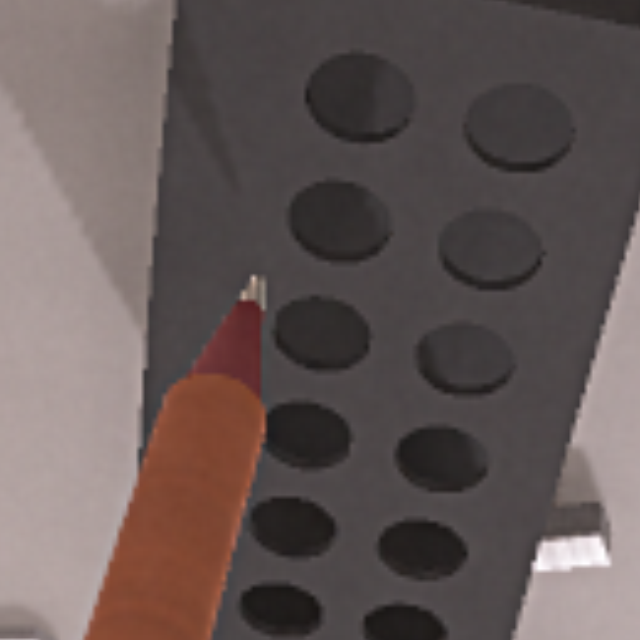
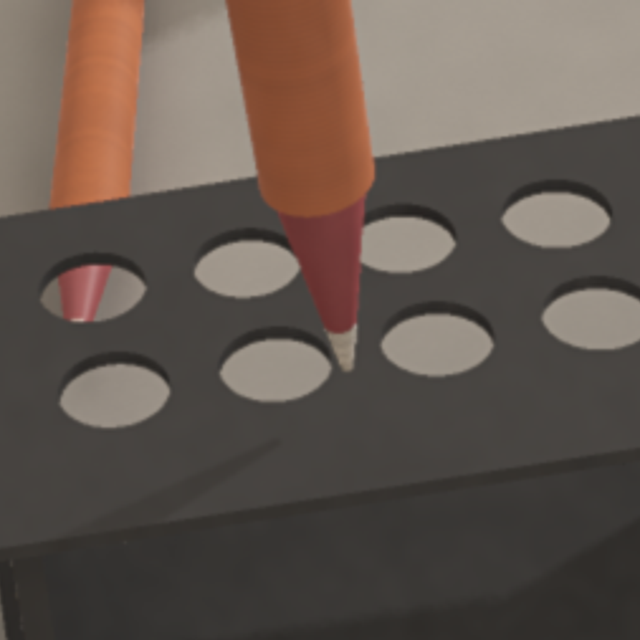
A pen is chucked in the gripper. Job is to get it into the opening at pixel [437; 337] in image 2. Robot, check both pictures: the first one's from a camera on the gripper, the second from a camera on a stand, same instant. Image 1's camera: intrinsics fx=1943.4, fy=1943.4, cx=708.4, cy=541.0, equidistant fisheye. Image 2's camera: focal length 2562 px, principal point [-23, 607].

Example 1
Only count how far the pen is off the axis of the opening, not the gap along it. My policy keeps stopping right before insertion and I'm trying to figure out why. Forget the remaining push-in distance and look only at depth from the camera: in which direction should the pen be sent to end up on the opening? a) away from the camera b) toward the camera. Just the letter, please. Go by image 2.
a
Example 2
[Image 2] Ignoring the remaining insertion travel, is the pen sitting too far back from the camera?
No.
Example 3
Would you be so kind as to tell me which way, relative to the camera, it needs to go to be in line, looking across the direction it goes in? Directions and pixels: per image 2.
Away from the camera
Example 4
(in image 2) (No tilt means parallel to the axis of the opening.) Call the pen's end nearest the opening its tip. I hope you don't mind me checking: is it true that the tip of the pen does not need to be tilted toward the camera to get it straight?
No
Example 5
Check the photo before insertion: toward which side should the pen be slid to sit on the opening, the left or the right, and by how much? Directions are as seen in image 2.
The right, 8.8 mm
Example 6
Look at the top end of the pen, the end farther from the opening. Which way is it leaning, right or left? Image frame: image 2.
Left
